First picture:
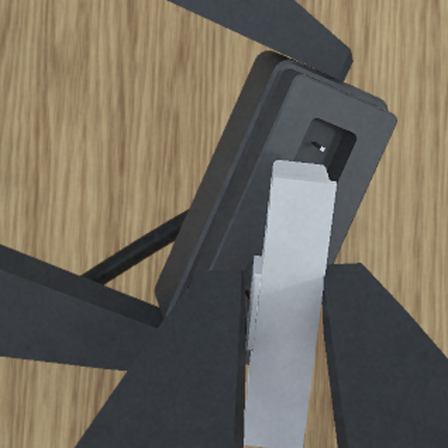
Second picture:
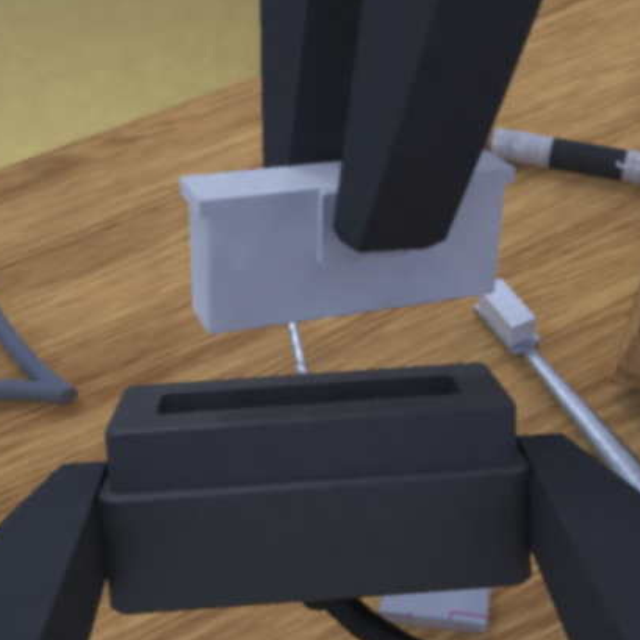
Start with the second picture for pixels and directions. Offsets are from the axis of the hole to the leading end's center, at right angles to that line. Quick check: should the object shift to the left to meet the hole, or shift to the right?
It should shift to the left.
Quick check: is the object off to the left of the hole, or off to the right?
It's off to the right.
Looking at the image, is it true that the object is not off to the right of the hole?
No
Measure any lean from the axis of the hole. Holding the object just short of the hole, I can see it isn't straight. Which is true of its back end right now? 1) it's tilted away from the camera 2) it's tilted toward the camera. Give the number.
2
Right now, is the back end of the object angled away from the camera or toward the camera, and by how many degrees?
Toward the camera, 13 degrees
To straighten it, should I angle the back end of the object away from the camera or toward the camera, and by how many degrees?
Away from the camera, 13 degrees
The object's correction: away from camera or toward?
Away from the camera.
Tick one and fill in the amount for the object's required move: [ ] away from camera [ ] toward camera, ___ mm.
Away from camera, 1.8 mm
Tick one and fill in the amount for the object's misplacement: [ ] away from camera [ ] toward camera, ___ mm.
Toward camera, 1.8 mm
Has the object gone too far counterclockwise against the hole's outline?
Yes
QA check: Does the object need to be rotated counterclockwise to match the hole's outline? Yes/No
No
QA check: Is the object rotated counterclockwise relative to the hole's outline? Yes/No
Yes
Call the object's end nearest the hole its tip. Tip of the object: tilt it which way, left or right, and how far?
4° to the right
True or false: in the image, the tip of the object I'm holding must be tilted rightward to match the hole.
True
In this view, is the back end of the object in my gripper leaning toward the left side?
No
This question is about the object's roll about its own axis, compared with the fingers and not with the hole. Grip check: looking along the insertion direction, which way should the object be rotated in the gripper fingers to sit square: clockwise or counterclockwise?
Counterclockwise
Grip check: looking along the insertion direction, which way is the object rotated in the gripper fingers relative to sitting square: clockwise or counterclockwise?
Clockwise
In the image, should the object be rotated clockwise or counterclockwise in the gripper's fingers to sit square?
counterclockwise
